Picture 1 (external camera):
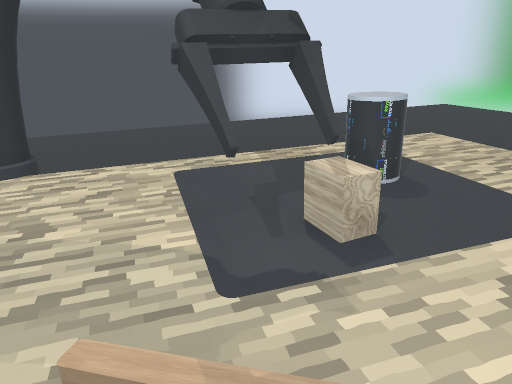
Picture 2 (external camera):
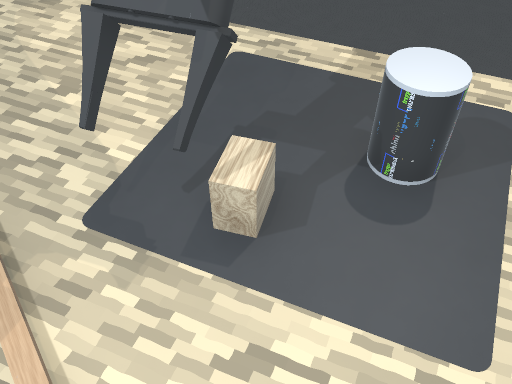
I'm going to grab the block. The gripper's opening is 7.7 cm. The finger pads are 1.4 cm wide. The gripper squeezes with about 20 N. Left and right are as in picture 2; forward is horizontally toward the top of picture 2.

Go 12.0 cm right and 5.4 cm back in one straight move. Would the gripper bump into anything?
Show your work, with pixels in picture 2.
Path of the gripper's tip: (131, 140) to (286, 188)
Height above the table: 9.7 cm to 9.7 cm
Nothing is in the way.
Answer: No.
